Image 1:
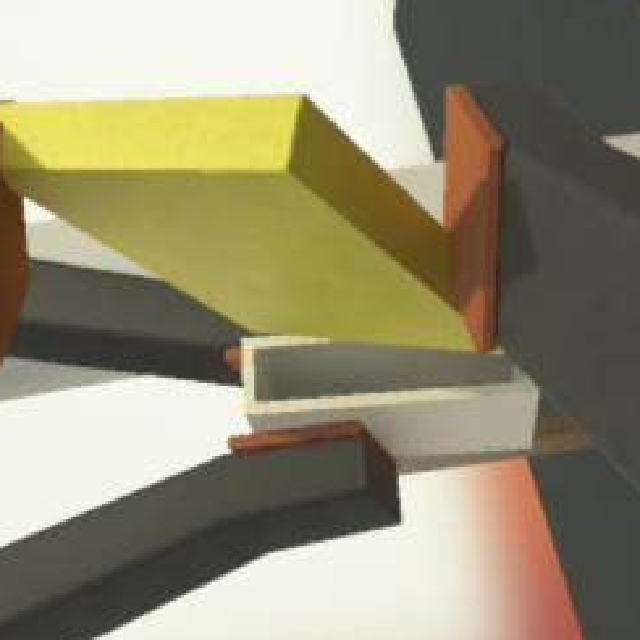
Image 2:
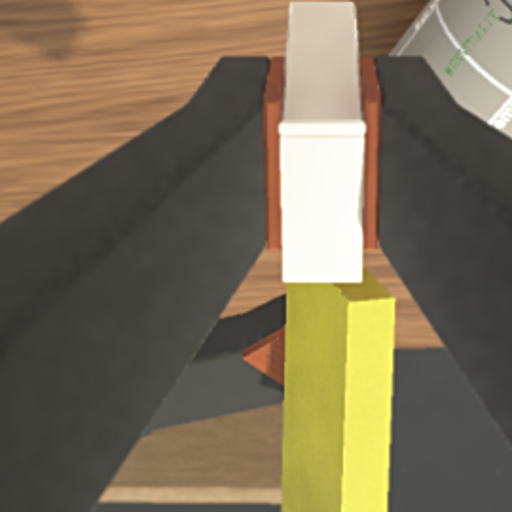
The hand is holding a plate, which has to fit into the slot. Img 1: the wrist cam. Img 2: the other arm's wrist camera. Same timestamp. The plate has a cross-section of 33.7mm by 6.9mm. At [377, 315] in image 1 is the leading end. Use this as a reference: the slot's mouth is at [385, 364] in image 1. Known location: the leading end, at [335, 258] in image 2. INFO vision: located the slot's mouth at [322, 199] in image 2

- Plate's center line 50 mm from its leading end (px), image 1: [154, 152]
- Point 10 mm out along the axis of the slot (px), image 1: [380, 336]
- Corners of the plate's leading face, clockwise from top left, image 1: [264, 280], [515, 296], [508, 355], [253, 332]
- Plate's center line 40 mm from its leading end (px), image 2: [328, 494]
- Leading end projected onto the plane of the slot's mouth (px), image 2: [336, 199]
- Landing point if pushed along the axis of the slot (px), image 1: [383, 348]
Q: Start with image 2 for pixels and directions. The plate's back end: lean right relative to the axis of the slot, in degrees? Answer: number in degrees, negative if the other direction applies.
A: -1
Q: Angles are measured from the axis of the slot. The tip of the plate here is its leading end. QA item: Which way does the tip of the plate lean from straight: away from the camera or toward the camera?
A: The tip leans 20° away from the camera.
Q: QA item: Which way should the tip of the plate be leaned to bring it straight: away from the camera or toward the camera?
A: The tip should be leaned 20° toward the camera.
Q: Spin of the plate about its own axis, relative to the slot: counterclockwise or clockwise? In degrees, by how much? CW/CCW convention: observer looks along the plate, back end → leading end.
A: Clockwise, 16°
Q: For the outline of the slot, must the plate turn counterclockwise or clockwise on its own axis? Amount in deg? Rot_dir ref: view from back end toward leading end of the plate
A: Counterclockwise, 16°
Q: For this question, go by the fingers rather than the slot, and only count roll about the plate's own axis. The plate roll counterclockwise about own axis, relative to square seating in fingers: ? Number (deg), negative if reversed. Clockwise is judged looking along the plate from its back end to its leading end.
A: -16
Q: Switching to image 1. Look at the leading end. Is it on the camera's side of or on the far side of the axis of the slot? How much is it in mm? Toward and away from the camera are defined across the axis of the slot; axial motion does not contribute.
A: Far side, 2.2 mm
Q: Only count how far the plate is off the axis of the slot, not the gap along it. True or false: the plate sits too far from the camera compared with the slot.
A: True
